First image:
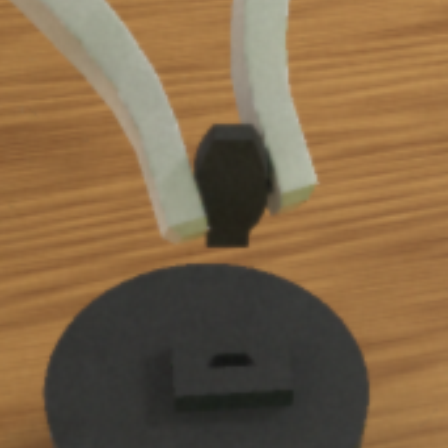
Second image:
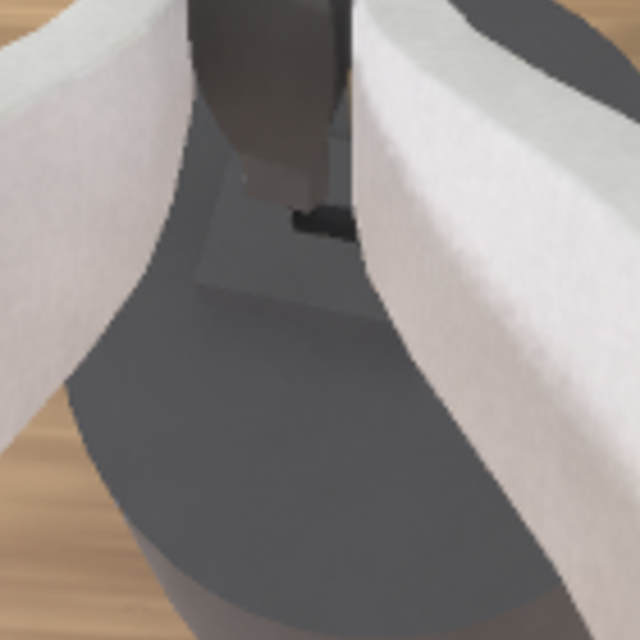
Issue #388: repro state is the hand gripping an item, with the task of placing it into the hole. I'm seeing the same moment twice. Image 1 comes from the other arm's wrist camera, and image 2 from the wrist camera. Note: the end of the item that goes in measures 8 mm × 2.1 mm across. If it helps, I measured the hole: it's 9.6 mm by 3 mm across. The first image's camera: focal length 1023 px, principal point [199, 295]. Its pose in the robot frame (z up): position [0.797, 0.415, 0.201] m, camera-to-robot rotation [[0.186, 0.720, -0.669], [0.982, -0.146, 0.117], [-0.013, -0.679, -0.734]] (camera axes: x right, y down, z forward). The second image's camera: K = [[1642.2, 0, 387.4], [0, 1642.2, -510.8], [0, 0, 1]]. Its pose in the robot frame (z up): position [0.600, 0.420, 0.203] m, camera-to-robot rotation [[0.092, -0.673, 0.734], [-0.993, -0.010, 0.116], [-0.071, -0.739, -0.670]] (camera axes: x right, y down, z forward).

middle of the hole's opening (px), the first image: [230, 359]
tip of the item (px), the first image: [226, 242]
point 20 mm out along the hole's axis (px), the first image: [231, 291]
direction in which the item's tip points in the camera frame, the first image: [0.00, 0.44, 0.90]
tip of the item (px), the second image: [281, 195]
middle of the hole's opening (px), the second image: [330, 220]
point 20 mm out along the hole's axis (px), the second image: [309, 122]
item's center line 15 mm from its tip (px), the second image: [275, 64]
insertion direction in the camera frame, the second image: [0.07, 0.74, 0.67]
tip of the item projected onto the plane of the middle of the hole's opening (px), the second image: [310, 310]
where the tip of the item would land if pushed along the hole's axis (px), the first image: [226, 327]
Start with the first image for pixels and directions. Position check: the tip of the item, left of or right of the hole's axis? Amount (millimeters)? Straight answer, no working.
1.0 mm left
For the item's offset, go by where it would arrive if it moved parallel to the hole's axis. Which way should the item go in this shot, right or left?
It should go right.
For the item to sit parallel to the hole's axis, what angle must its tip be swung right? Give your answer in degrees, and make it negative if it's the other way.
1
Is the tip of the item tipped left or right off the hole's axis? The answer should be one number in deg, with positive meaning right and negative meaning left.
-1
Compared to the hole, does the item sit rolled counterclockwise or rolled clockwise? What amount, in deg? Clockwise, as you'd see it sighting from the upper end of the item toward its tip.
4 degrees clockwise
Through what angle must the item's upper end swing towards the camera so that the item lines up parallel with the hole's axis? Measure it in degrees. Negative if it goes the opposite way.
-16
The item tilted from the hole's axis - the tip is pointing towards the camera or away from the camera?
away
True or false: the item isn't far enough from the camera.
False
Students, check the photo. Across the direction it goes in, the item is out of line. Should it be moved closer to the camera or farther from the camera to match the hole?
Closer
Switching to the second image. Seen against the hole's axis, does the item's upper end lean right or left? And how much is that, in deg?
8 degrees right
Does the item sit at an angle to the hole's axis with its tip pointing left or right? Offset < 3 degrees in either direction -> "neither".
left
